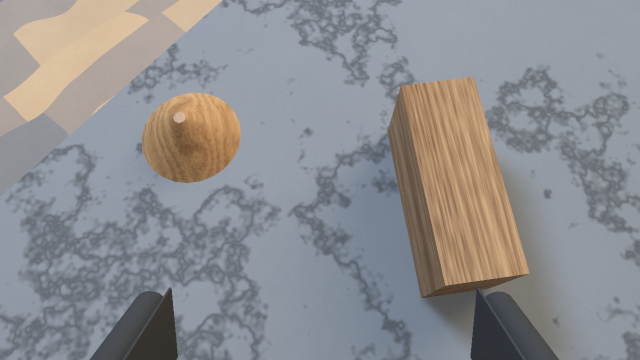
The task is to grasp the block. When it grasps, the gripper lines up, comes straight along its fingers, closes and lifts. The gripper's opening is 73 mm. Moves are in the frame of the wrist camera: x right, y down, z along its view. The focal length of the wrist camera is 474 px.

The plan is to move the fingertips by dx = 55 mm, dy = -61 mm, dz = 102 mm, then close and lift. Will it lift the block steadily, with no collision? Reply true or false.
false

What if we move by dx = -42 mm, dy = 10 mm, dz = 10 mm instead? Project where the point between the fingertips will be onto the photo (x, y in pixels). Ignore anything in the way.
(166, 347)

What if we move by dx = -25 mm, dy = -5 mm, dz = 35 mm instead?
(245, 272)

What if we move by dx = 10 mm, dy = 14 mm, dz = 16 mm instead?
(357, 354)

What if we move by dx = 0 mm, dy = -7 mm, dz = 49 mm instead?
(322, 261)

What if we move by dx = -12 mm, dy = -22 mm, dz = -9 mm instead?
(272, 239)

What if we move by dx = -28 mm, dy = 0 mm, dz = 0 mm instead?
(209, 323)

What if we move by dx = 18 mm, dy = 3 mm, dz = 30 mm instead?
(382, 305)

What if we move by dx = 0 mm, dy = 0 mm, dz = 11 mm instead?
(323, 310)
